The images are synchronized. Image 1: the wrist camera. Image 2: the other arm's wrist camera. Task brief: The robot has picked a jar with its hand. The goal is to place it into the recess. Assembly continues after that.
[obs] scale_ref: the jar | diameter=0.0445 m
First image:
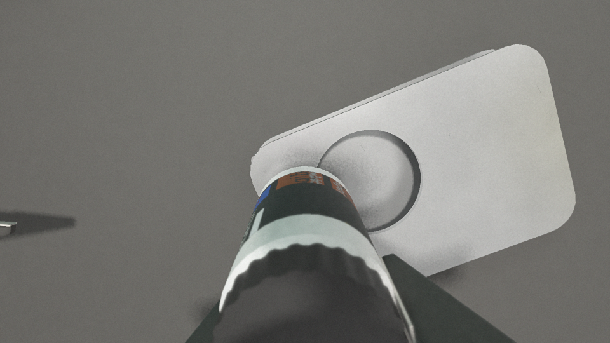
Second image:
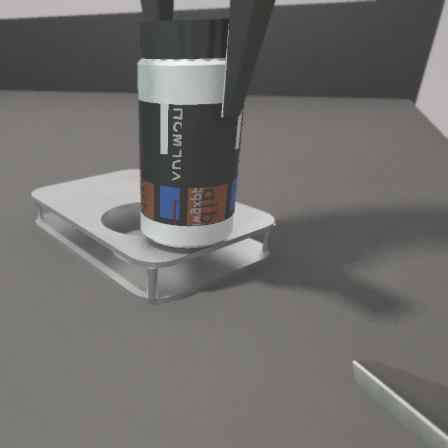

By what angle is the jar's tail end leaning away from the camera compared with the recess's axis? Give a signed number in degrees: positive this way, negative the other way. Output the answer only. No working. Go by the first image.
0
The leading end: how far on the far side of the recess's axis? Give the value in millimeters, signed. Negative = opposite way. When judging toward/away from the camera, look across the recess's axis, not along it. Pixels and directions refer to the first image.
2.7
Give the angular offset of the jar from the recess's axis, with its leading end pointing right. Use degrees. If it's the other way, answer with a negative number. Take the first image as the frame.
0
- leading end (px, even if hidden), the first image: (304, 212)
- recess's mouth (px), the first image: (368, 184)
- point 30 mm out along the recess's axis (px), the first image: (383, 206)
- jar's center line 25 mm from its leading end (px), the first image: (305, 235)
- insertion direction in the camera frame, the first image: [-0.01, -0.24, 0.97]
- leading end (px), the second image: (186, 230)
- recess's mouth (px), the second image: (146, 217)
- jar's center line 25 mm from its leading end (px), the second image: (188, 179)
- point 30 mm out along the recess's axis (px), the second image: (146, 161)
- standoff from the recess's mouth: 2.7 mm
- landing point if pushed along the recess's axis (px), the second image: (185, 235)
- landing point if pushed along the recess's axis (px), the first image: (304, 210)
